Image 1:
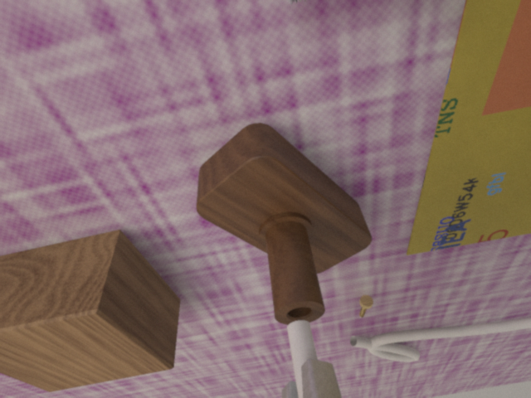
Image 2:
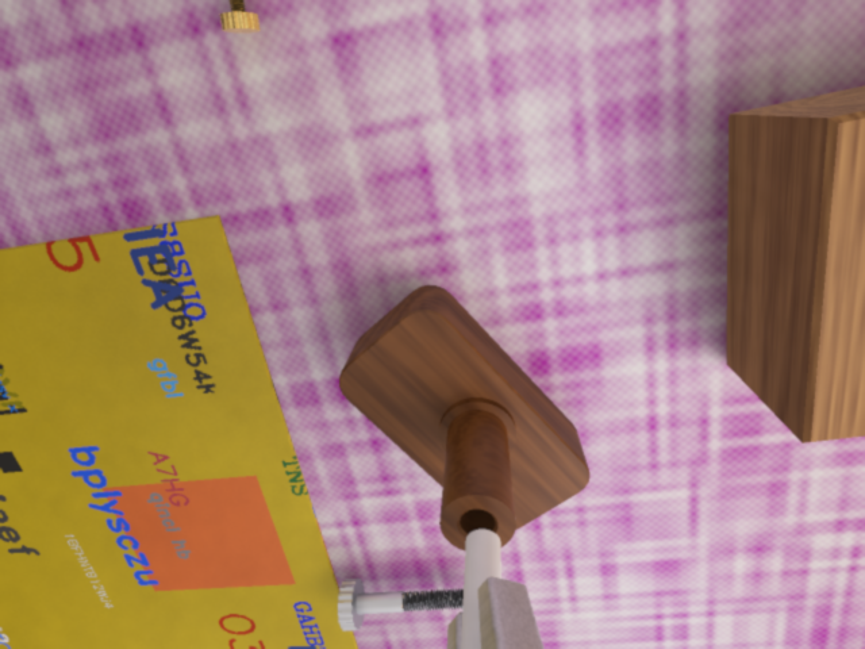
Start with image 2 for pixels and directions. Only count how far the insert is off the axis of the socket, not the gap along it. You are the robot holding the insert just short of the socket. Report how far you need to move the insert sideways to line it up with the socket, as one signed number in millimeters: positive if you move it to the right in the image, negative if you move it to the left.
-1 mm
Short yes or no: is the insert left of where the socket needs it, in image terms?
No
